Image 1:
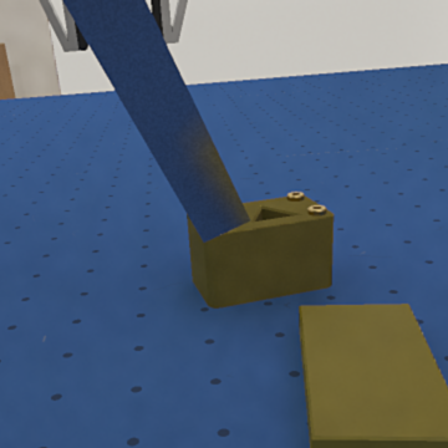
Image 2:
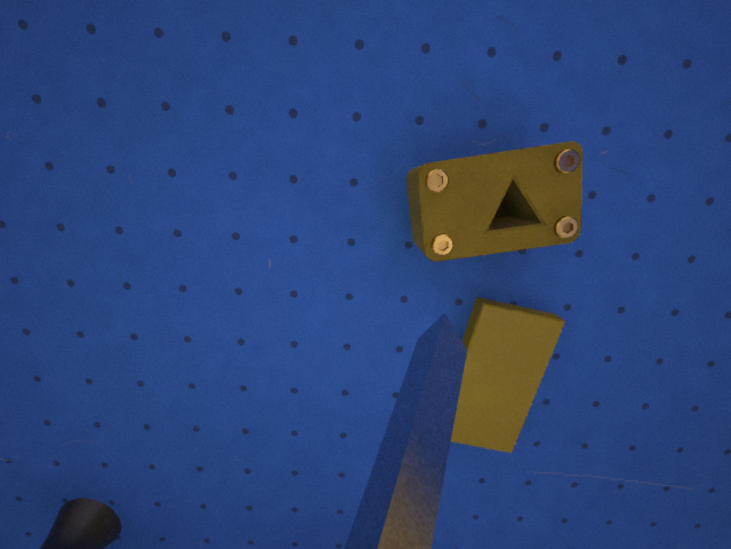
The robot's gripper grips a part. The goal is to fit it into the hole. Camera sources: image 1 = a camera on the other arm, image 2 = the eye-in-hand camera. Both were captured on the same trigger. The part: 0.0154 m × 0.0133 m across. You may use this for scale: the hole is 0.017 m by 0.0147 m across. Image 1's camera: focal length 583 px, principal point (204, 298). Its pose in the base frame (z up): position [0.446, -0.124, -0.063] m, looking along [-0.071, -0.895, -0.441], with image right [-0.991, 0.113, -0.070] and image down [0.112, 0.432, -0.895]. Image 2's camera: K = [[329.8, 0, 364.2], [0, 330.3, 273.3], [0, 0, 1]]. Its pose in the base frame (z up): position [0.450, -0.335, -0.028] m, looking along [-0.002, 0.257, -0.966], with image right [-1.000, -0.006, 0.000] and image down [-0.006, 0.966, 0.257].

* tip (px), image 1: (223, 222)
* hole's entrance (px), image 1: (271, 213)
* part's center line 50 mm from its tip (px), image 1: (149, 81)
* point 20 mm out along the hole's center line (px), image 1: (270, 159)
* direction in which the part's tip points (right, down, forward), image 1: [0.38, 0.59, 0.71]
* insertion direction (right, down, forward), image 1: [0.07, 0.89, 0.44]
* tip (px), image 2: (442, 334)
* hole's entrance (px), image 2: (514, 211)
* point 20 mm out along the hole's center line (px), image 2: (550, 217)
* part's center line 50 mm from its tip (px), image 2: (393, 514)
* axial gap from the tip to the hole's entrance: 11 mm
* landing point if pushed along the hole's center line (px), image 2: (435, 320)
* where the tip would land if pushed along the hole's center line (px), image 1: (225, 256)
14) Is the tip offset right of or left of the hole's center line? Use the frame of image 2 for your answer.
left
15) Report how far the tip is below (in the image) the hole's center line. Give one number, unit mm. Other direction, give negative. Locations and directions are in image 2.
36
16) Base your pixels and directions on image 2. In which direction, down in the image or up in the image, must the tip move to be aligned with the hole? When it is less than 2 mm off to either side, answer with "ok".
up
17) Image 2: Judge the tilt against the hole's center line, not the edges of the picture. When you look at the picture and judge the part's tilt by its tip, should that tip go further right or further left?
The tip should go further left.
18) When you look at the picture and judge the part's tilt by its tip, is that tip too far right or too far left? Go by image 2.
The tip is too far right.
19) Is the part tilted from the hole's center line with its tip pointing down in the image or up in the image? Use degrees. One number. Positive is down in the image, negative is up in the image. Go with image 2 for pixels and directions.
-20
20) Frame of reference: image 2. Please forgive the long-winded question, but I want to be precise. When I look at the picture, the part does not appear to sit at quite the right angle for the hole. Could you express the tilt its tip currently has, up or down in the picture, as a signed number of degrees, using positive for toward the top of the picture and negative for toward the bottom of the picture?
+20°
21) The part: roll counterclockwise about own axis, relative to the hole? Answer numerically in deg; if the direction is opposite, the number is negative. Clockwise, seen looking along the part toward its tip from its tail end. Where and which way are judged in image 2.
-8
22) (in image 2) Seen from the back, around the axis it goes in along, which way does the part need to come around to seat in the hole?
Counterclockwise
